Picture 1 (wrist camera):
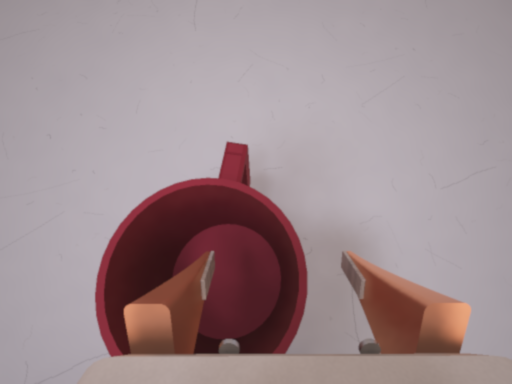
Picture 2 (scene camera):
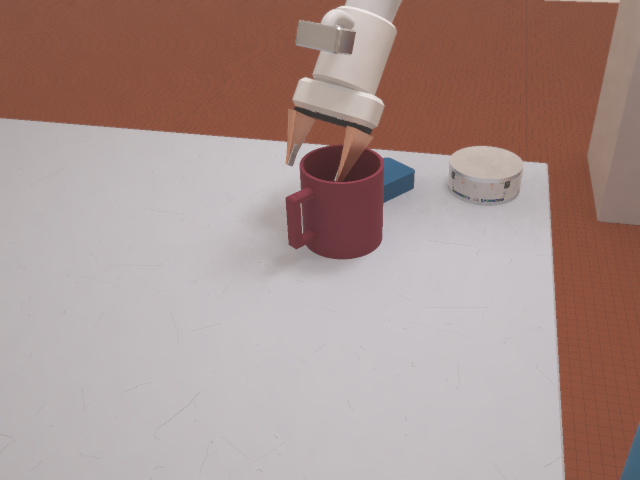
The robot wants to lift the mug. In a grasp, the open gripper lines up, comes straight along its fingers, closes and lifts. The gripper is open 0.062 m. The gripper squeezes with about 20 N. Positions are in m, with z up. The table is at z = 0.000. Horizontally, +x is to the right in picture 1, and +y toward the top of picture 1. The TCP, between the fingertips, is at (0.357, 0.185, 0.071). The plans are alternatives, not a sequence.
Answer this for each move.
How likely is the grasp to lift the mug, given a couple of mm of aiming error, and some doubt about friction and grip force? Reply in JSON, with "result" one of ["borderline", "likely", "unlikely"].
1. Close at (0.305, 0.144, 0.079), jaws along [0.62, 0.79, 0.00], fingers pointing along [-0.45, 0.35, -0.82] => {"result": "likely"}
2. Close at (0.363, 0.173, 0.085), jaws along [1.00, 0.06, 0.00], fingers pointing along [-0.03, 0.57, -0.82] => {"result": "likely"}
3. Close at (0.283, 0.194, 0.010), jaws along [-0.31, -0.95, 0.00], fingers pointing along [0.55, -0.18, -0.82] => {"result": "unlikely"}
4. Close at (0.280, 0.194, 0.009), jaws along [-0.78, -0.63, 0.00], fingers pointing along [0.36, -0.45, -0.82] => {"result": "unlikely"}
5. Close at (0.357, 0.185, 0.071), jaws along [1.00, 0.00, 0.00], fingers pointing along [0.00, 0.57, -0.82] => {"result": "likely"}
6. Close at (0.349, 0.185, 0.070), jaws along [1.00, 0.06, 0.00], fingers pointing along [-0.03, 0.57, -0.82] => {"result": "likely"}
